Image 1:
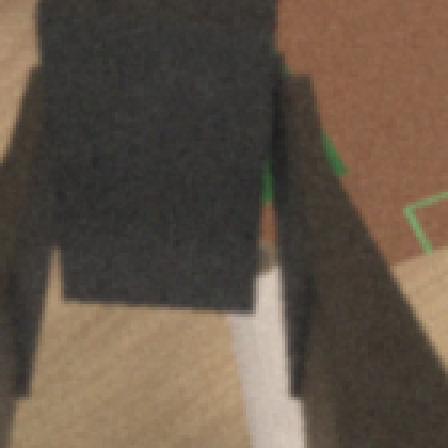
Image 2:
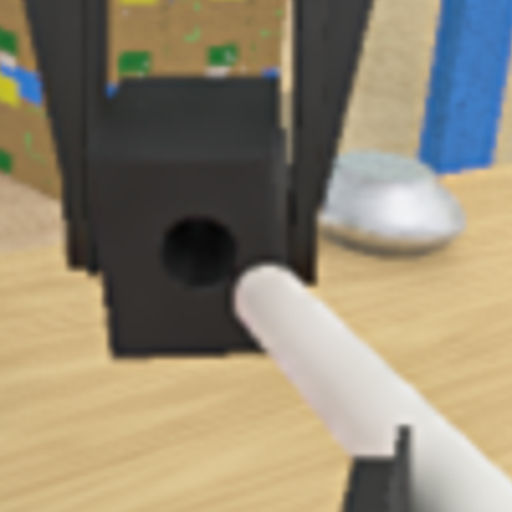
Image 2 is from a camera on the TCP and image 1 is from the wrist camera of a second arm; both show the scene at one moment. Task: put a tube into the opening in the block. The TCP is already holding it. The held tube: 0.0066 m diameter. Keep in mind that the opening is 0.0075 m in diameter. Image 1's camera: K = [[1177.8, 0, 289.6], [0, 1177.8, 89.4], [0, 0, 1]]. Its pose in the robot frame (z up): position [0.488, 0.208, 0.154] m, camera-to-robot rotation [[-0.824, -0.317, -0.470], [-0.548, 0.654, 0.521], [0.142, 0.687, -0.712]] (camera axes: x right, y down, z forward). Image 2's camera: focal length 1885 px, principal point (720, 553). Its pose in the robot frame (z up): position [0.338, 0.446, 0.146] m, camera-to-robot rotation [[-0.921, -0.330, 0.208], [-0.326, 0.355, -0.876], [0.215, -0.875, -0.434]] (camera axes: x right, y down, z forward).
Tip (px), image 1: (249, 258)
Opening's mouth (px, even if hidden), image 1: (182, 231)
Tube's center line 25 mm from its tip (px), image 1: (276, 423)
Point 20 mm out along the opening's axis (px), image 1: (181, 351)
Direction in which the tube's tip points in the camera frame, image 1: [-0.11, -0.85, -0.52]
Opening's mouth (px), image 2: (199, 253)
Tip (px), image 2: (269, 299)
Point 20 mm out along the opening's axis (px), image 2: (185, 319)
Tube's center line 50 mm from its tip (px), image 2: (360, 399)
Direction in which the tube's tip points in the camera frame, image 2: [-0.35, -0.27, 0.89]
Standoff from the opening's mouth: 6.7 mm
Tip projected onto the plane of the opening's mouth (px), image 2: (271, 278)
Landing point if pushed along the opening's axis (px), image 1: (252, 216)
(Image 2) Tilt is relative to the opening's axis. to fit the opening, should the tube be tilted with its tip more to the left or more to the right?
right
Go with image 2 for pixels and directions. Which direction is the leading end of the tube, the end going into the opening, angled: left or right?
left
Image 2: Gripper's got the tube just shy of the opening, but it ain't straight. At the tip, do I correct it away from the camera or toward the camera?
Toward
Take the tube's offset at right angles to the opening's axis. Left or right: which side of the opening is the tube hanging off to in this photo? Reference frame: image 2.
right
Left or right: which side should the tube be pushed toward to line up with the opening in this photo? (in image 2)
left
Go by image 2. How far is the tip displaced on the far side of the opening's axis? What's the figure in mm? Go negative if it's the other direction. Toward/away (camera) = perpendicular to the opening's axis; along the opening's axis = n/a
1.2
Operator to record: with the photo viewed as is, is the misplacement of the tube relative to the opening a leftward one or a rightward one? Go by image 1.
Rightward
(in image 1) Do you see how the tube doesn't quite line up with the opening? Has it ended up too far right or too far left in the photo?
It's ended up too far right.
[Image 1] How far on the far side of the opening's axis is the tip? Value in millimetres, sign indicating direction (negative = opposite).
2.4
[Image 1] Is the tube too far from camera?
Yes
